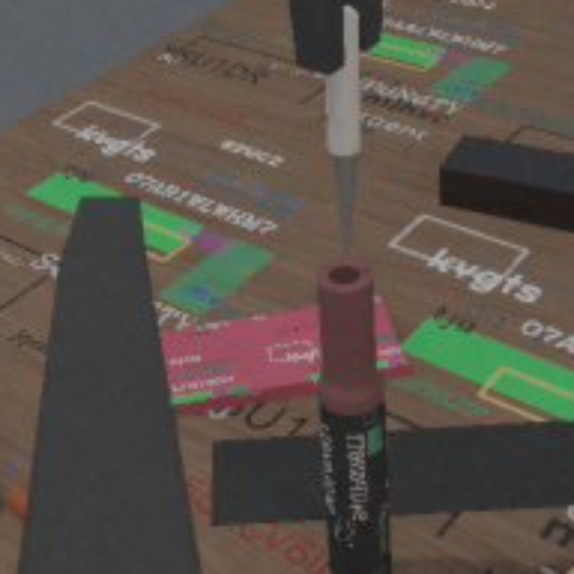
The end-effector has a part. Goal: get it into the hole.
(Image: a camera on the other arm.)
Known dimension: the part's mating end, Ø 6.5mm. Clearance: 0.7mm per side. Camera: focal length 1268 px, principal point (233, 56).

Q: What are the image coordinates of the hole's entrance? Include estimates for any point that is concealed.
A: (344, 275)
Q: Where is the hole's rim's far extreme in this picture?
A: (343, 266)
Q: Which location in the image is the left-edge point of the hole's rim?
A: (328, 275)
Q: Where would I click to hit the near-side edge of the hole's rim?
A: (344, 284)
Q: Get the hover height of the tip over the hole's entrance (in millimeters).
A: 6.2 mm
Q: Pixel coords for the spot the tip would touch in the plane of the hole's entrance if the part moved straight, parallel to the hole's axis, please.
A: (348, 272)
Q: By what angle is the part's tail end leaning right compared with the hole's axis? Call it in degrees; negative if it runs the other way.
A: 1
